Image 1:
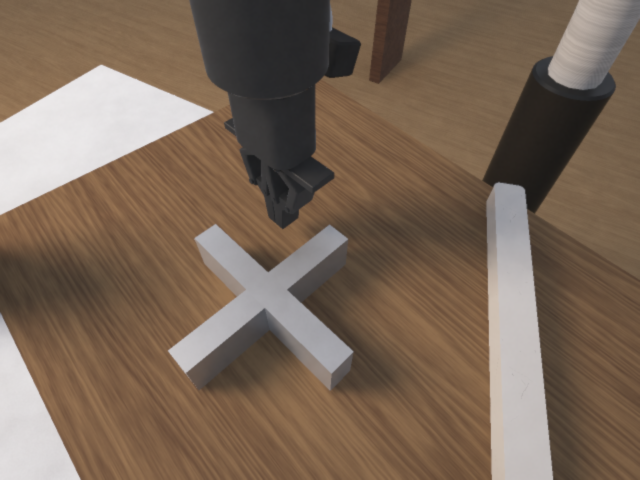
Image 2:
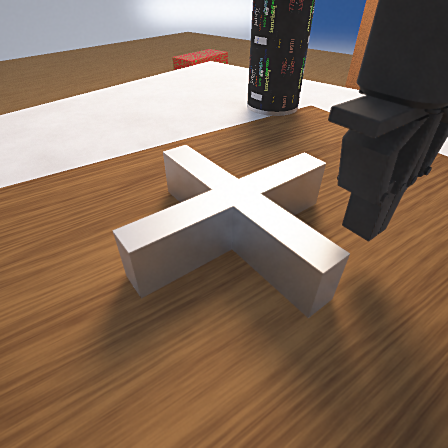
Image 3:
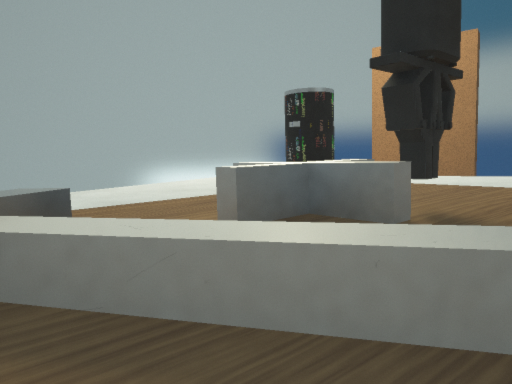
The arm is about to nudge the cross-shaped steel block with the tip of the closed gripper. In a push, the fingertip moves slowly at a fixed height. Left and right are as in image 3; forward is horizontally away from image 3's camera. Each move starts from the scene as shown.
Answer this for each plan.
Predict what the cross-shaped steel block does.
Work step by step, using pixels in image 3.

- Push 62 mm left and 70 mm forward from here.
Center of mass: [306, 186]
Path: [419, 178] to [313, 175]
Looking along the push, its line passes 49 mm right of the center of mass.
Pushing on the right turns it counterclockwise.
Answer: It slides, and turns counterclockwise by about 35° (seen from above).

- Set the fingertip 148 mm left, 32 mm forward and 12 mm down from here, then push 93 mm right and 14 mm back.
Center of mass: [306, 186]
Path: [208, 197] to [333, 195]
Looking along the push, its line passes 9 mm left of the center of mass.
Pushing on the left turns it clockwise.
Answer: It slides, and turns clockwise by about 25° (seen from above).

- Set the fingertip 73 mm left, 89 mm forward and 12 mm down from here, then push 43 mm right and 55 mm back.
Center of mass: [306, 186]
Path: [297, 187] to [361, 192]
Looking along the push, its line passes 49 mm left of the center of mass.
Pushing on the left turns it clockwise.
Answer: It slides, and turns clockwise by about 20° (seen from above).

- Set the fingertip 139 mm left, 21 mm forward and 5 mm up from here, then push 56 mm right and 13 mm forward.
Center of mass: [306, 186]
Path: [217, 175] to [291, 172]
Looking along the push, its line passes 24 mm left of the center of mass.
Pushing on the left turns it clockwise.
Answer: It slides, and turns clockwise by about 20° (seen from above).

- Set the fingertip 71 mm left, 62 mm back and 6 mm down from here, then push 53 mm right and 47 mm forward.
Center of mass: [306, 186]
Path: [334, 202] to [401, 190]
Looking along the push, its line passes 58 mm right of the center of mass.
Pushing on the right turns it counterclockwise.
Answer: It slides, and turns counterclockwise by about 30° (seen from above).

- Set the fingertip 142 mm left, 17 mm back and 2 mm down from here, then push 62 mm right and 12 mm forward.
Center of mass: [306, 186]
Path: [207, 189] to [303, 185]
Looking along the push, its line passes 16 mm right of the center of mass.
Pushing on the right turns it counterclockwise.
Answer: It slides, and turns counterclockwise by about 25° (seen from above).
